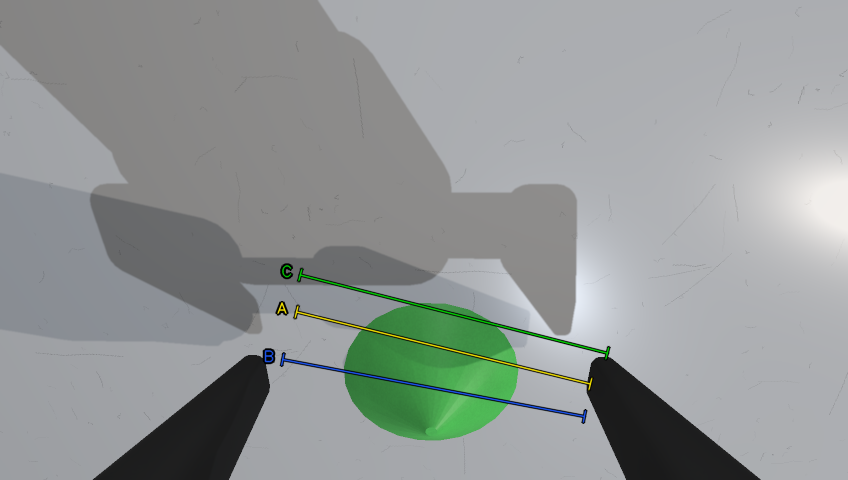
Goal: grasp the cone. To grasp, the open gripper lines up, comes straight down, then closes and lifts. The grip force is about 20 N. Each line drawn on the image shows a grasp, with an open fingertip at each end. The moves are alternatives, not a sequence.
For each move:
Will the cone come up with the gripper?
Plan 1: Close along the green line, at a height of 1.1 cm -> No
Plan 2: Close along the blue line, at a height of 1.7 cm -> No
